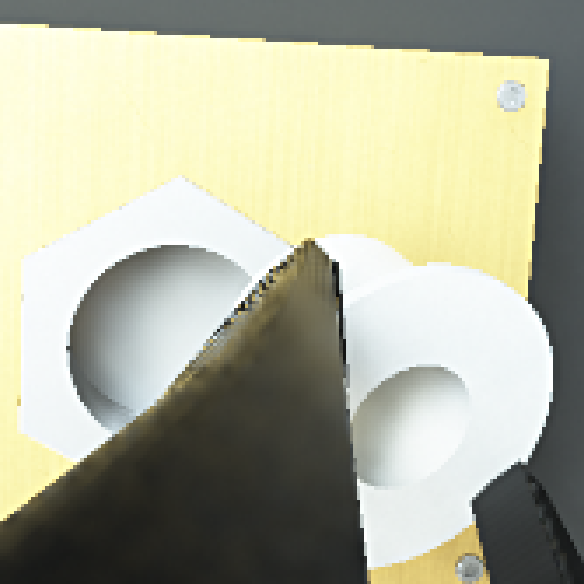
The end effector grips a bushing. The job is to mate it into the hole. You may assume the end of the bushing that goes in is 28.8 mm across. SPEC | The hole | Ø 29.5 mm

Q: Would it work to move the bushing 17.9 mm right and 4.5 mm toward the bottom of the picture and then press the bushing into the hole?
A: Not yet. That move goes the wrong way. Swing the bushing's tail end 14 deg left and 16 deg toward the top of the picture, pivoting on its leading end. Move the bushing 17.9 mm left and 4.5 mm toward the bottom of the picture. Then slide it straight in.
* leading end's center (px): (325,338)
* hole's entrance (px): (175,349)
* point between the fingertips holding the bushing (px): (406,384)
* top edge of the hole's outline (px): (173,244)
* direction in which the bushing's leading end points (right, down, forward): [-0.42, -0.43, 0.80]
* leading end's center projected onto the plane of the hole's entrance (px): (301,312)
